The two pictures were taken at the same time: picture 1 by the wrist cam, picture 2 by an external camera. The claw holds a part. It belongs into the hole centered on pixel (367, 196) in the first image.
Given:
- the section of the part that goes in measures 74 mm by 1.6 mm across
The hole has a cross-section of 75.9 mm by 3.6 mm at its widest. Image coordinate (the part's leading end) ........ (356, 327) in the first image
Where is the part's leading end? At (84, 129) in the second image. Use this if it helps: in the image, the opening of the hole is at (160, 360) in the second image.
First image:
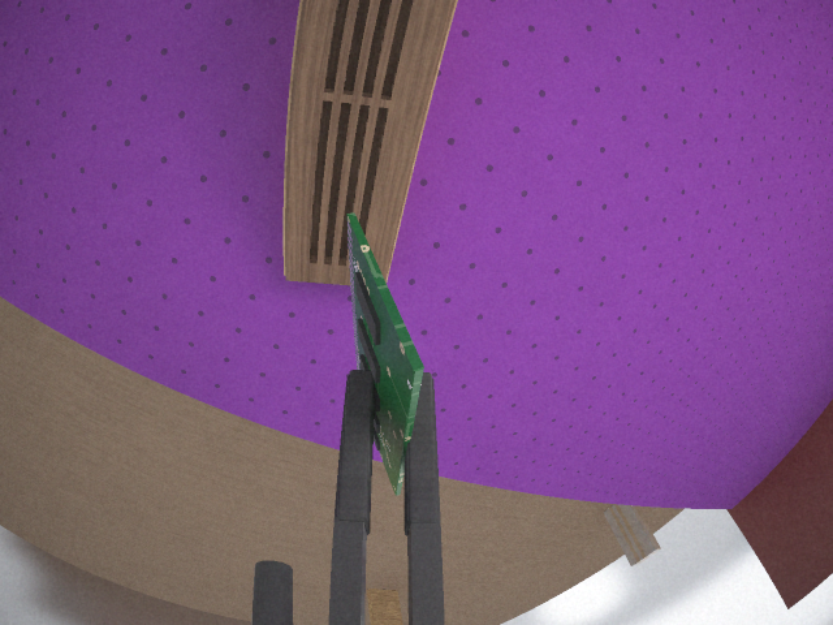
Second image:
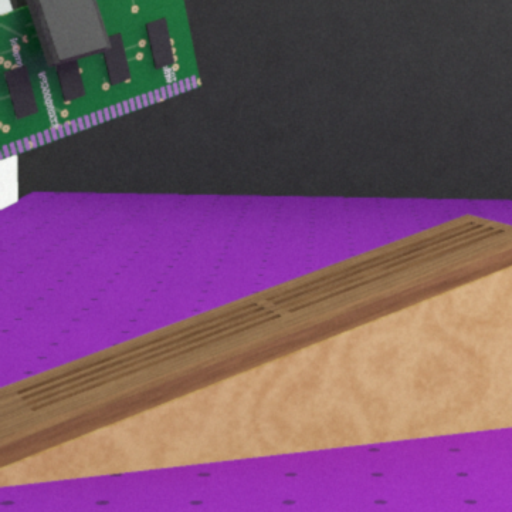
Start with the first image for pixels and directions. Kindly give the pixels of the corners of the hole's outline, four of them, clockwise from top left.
(379, 107), (389, 108), (360, 267), (352, 266)
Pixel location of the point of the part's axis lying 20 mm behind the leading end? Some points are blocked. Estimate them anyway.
(378, 390)
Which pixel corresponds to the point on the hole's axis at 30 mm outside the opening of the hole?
(367, 240)
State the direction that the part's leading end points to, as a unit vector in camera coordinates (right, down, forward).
[-0.36, -0.73, 0.58]
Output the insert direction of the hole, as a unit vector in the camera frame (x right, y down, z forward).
[-0.10, -0.73, 0.67]
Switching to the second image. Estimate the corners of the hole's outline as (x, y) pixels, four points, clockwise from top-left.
(30, 408), (277, 314), (282, 316), (32, 411)
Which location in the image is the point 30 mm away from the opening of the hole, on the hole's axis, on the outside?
(130, 263)
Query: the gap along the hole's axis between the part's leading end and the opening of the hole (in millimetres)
69.3
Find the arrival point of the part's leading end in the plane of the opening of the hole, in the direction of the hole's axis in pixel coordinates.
(155, 358)
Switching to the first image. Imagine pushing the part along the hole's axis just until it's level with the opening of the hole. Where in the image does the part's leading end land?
(358, 196)
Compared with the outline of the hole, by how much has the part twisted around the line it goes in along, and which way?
Anticlockwise, 8°.
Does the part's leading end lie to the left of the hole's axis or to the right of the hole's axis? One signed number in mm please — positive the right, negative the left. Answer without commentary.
-3.6
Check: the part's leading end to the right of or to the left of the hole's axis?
left
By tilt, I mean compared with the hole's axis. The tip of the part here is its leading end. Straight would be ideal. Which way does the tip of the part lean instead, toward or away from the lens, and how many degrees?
Toward the lens, 2°
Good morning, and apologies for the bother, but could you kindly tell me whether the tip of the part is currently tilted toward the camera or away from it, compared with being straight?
Toward
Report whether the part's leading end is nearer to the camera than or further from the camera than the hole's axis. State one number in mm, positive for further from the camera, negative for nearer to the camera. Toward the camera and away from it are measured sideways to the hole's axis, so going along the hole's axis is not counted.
-0.1
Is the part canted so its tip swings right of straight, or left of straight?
Left
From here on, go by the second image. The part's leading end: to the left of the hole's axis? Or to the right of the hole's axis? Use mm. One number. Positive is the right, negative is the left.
-1.0
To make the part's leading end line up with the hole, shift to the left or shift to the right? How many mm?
1.0 mm right
